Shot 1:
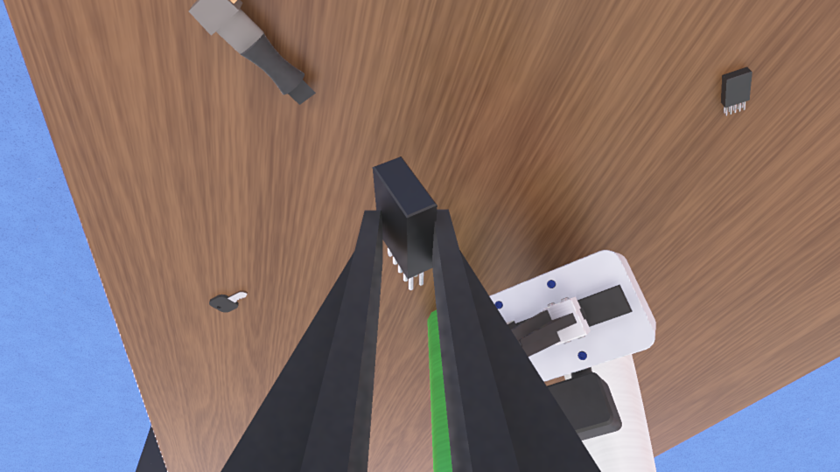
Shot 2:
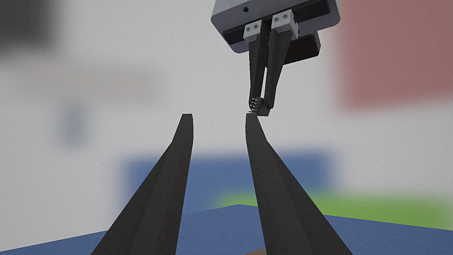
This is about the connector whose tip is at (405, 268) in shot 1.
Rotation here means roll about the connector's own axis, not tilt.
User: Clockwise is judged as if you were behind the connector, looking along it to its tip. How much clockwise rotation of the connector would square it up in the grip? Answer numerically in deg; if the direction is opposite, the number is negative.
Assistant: 27
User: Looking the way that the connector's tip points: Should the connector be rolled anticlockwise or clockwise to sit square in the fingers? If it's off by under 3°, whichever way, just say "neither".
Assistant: clockwise
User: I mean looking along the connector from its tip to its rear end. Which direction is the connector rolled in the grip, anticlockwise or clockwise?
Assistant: clockwise
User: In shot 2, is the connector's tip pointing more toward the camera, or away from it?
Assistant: toward
